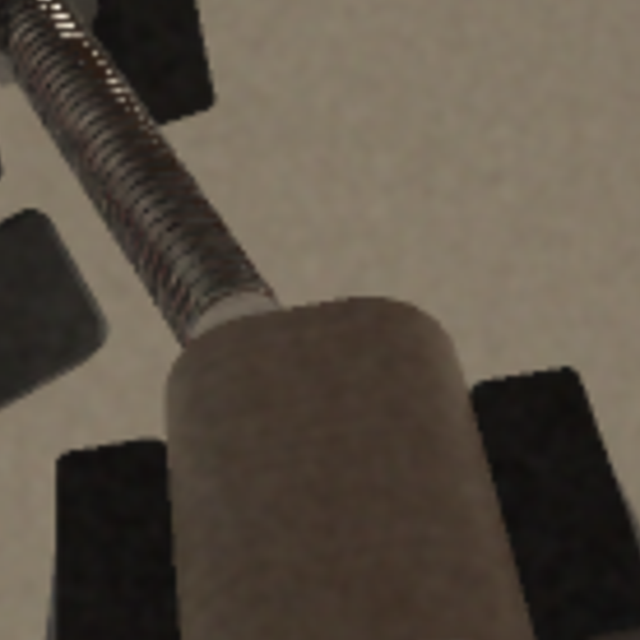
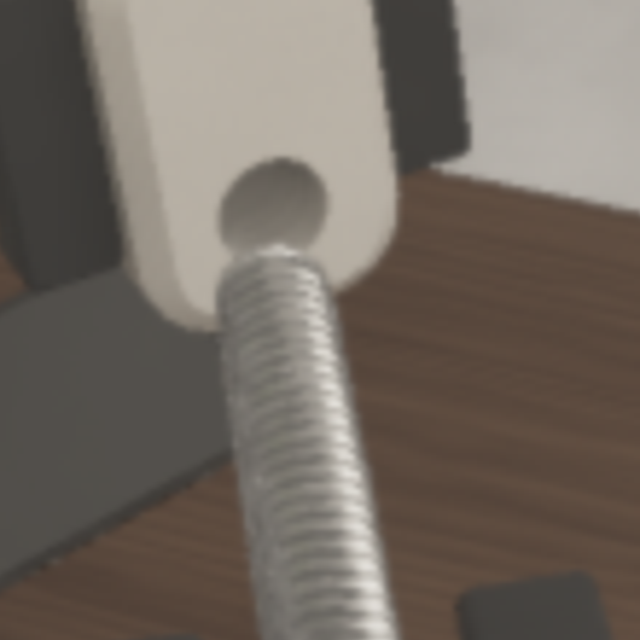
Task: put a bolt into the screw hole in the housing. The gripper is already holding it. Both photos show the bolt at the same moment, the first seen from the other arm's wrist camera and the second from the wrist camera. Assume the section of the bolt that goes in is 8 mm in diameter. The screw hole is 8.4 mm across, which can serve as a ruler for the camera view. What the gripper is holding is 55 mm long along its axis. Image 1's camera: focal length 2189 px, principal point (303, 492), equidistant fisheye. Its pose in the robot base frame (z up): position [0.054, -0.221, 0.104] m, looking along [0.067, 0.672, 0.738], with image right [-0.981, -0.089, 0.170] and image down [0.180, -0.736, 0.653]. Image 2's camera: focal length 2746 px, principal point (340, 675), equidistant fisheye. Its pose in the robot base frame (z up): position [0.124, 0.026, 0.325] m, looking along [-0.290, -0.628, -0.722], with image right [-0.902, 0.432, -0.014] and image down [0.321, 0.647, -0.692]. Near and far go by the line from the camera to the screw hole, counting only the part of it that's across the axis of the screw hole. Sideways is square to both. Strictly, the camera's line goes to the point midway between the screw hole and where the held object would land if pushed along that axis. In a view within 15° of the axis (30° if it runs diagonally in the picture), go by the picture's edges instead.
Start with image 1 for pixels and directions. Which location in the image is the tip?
(236, 333)
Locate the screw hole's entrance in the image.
(312, 403)
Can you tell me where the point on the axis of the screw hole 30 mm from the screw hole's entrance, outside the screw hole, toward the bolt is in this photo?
(276, 191)
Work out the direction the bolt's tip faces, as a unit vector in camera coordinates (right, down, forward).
[0.40, 0.62, -0.68]
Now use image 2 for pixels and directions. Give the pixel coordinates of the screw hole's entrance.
(273, 213)
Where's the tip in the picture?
(271, 290)
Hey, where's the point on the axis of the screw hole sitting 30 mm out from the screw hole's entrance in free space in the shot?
(454, 400)
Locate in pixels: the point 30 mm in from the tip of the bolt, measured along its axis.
(323, 595)
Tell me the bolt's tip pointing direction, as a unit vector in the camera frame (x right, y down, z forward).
[-0.12, -0.70, 0.71]
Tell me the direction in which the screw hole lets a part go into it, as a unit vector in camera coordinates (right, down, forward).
[-0.39, -0.52, 0.76]
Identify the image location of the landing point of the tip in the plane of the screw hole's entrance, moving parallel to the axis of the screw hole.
(212, 224)
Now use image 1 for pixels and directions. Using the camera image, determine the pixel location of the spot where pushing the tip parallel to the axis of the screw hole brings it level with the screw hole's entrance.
(247, 422)
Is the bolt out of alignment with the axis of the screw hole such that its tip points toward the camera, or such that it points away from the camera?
Away
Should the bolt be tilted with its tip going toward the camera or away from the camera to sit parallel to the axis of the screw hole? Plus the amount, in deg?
Toward, 7.5°
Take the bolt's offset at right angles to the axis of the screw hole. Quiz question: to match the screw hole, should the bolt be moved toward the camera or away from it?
Toward it
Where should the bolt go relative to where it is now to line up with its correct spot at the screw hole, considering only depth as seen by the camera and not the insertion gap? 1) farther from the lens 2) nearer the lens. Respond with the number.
2
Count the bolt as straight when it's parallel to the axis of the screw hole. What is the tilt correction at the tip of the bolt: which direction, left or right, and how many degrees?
Left, 17.4°
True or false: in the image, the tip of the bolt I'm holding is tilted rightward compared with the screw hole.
True
